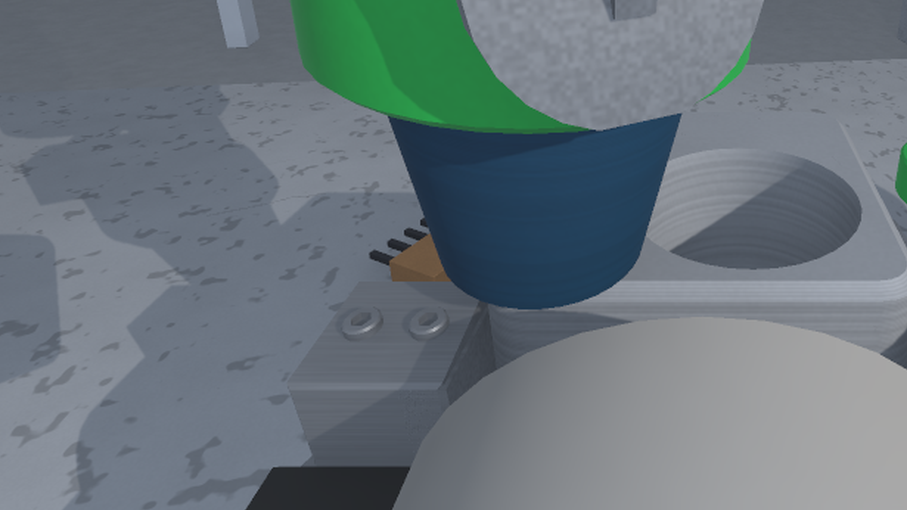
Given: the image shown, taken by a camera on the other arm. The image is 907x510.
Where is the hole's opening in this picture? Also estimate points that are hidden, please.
(744, 198)
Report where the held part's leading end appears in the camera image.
(545, 237)
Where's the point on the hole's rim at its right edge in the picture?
(855, 193)
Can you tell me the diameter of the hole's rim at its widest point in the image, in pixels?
231
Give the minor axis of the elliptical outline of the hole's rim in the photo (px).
120
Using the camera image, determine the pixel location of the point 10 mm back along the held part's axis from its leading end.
(544, 172)
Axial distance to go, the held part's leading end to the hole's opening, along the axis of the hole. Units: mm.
2 mm
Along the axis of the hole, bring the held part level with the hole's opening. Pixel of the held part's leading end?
(546, 248)
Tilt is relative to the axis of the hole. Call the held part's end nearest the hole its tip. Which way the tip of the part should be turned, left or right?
It should be turned to the right.
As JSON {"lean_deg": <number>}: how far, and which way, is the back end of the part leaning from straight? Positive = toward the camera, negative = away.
{"lean_deg": 4}
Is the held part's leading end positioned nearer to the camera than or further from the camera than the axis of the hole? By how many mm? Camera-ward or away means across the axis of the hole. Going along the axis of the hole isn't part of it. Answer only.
10 mm nearer
